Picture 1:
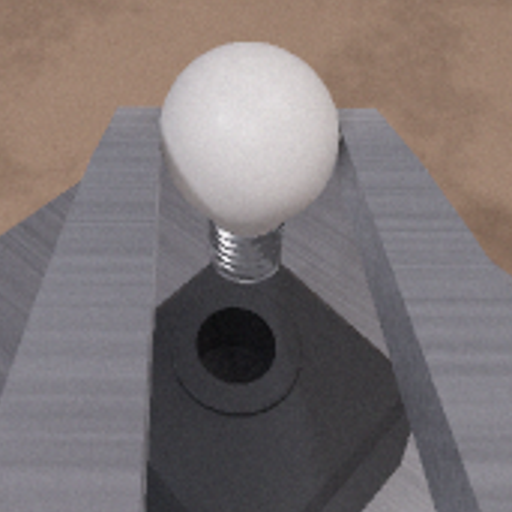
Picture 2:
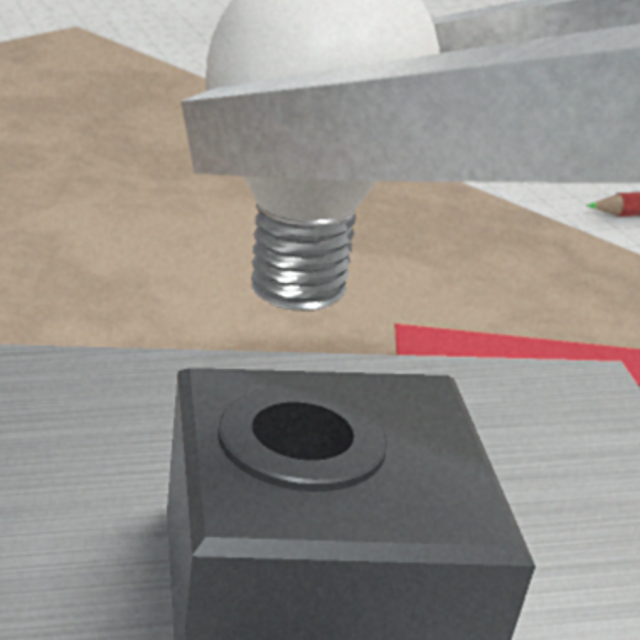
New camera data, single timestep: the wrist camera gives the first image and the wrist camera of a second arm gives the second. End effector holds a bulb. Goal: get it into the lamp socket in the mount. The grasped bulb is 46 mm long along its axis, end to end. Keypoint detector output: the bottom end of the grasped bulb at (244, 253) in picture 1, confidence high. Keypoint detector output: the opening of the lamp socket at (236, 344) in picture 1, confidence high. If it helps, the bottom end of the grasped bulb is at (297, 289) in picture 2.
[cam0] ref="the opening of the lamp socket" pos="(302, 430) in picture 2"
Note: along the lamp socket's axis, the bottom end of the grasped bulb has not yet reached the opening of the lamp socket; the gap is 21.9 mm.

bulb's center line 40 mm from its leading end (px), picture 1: (249, 94)
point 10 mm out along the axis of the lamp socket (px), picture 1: (238, 315)
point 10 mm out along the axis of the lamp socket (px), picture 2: (311, 374)
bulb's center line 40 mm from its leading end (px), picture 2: (326, 4)
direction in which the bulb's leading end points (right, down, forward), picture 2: [0.02, 0.81, 0.58]
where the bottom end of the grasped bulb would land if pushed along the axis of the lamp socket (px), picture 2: (280, 414)
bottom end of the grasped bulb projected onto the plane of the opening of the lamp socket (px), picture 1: (239, 320)
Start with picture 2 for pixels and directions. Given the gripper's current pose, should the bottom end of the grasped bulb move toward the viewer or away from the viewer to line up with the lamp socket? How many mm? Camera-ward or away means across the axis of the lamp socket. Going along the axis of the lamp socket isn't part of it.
toward, 3 mm
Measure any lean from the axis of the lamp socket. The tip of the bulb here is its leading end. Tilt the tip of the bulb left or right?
Left
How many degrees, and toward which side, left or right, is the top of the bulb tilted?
2 degrees, left
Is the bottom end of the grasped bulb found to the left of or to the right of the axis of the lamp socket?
left
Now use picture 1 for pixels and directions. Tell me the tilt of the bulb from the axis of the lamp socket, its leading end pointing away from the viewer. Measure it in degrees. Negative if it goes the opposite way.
-1
